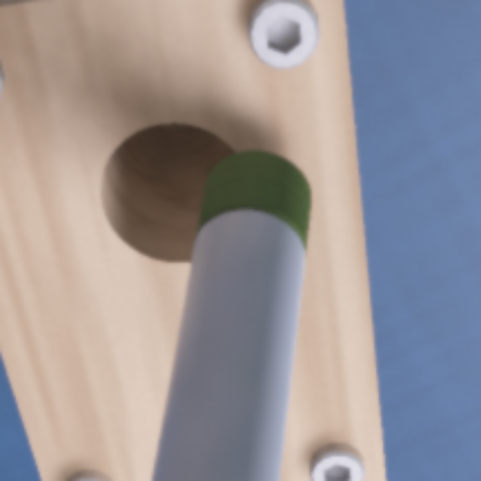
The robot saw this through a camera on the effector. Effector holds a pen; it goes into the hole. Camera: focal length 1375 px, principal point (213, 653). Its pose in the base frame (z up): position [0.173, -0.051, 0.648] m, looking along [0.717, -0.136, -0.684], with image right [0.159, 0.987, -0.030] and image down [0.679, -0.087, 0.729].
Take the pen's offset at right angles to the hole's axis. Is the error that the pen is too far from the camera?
No
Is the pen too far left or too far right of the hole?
right
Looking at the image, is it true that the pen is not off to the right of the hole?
No
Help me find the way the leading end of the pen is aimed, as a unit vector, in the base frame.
[-0.15, 0.11, -0.98]
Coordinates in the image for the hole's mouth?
(175, 195)
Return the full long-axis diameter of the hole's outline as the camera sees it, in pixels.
151 px
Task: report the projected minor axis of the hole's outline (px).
139 px
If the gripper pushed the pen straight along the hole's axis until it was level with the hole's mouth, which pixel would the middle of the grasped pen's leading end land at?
(259, 178)
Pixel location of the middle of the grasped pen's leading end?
(259, 190)
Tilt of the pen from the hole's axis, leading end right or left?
Right
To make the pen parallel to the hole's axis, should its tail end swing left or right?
Right
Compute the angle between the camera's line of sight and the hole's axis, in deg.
29°
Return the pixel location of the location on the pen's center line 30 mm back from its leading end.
(225, 416)
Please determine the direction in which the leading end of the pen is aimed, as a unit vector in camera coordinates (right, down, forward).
[0.11, -0.83, 0.55]
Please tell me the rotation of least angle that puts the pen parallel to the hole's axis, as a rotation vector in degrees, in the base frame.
[-6, -9, 0]
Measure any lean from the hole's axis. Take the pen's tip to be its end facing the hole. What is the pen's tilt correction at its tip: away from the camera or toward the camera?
The tip needs 10° away from the camera.
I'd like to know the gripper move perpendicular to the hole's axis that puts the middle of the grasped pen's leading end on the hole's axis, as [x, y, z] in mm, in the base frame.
[0.6, -8.5, 0.0]
